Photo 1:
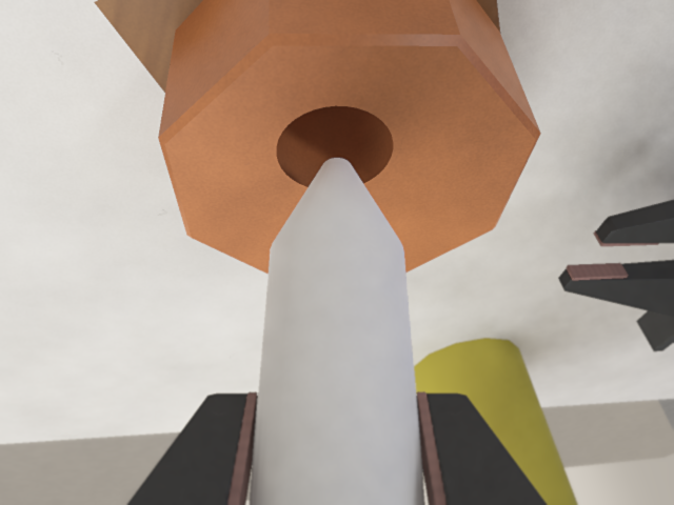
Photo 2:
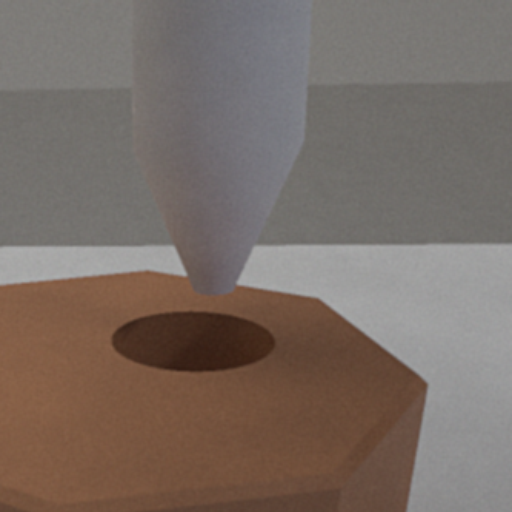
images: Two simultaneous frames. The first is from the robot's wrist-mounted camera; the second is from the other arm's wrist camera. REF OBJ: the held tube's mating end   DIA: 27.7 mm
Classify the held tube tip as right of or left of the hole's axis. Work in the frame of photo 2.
Right
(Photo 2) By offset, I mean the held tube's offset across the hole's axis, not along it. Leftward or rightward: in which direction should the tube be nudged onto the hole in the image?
Leftward
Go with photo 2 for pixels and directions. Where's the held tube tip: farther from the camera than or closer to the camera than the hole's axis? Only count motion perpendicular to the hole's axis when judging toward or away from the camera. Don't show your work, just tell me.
Farther
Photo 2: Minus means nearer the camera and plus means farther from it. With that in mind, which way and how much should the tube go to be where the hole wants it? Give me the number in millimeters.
-1.5 mm
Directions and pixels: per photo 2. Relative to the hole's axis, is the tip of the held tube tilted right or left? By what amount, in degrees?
2 degrees right
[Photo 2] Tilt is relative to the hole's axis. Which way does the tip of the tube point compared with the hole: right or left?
Right
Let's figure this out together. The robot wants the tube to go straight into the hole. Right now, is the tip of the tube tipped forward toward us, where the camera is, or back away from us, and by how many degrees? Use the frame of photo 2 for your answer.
Forward toward us, 4 degrees.
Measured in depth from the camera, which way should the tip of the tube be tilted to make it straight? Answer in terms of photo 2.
Away from the camera
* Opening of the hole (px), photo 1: (335, 152)
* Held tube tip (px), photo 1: (337, 168)
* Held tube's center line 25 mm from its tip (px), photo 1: (337, 257)
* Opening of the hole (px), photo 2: (191, 339)
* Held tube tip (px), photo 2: (213, 289)
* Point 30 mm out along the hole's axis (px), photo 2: (199, 171)
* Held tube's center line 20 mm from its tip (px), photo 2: (216, 174)
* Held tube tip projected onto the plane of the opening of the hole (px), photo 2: (210, 336)
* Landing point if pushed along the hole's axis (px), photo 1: (334, 141)
